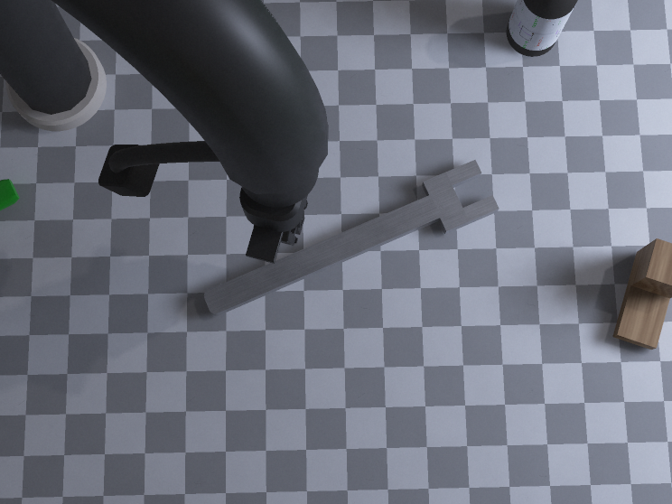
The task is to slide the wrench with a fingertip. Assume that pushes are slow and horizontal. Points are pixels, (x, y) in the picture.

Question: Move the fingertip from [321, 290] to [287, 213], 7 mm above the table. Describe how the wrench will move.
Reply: It slides, and turns clockwise by about 30° (seen from above).
